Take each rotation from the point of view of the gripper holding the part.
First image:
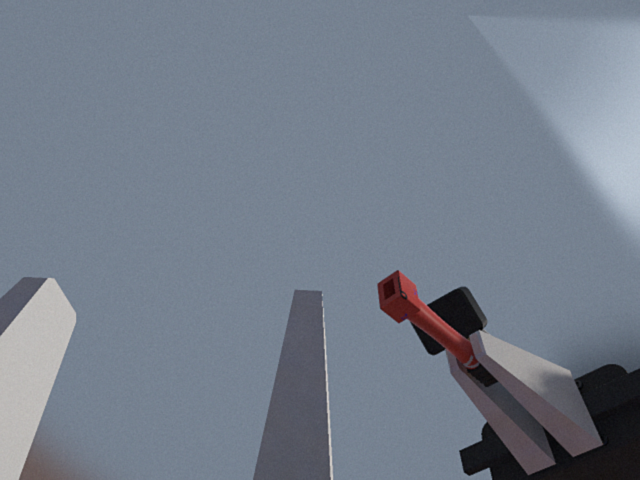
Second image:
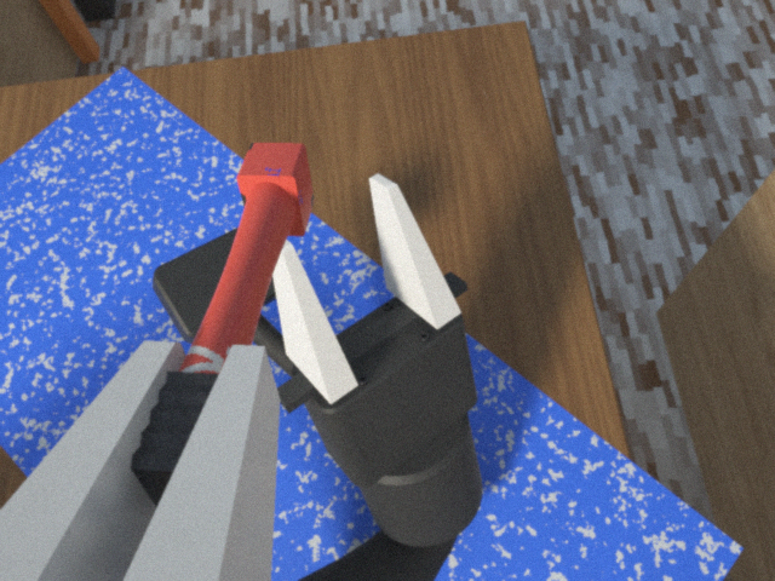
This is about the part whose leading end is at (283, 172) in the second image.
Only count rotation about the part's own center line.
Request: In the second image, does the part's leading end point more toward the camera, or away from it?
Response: Away
